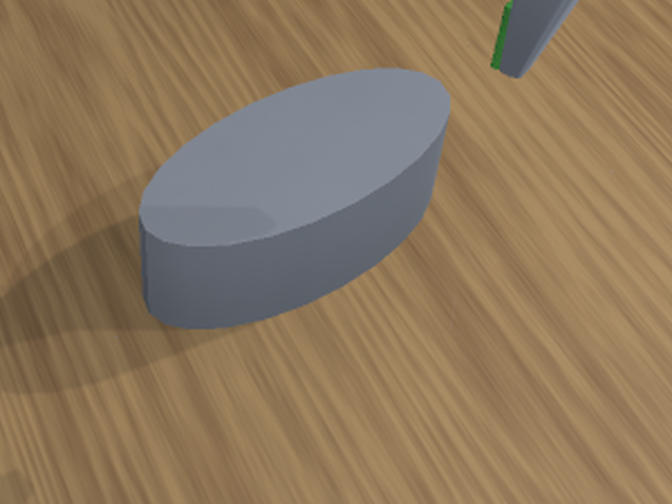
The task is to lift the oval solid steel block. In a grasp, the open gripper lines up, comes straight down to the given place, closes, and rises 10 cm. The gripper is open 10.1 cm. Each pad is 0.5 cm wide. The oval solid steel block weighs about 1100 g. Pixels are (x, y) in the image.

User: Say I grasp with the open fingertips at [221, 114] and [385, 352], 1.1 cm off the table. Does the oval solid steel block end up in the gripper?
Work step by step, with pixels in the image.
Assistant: Way in: clear.
The fingers overlap it by 2.5 cm from their tips.
Width at the pads: 4.7 cm
Once gripped, the pads press on it about 5° from head-on.
Weight: about 1100 g
Center of mass: [296, 195], 0.2 cm horizontally from the middle of where it's gripped
The pads can hold that.
Answer: Yes.
